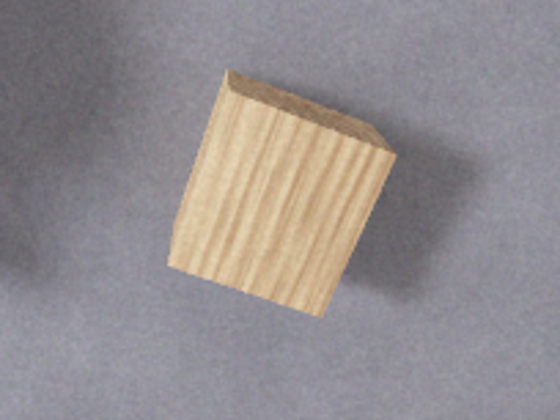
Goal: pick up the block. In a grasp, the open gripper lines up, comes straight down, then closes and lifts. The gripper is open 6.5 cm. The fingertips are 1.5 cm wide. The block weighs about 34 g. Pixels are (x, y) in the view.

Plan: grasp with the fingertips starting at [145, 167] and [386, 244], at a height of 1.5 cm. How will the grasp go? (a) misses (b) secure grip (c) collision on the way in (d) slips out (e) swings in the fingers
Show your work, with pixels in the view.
Way in: clear.
The fingers overlap it by 1.9 cm from their tips.
Width at the pads: 3.9 cm
Once gripped, the pads press on it head-on.
Weight: about 34 g
Center of mass: [274, 192], 0.4 cm horizontally from the middle of where it's gripped
The pads can hold that.
Answer: b
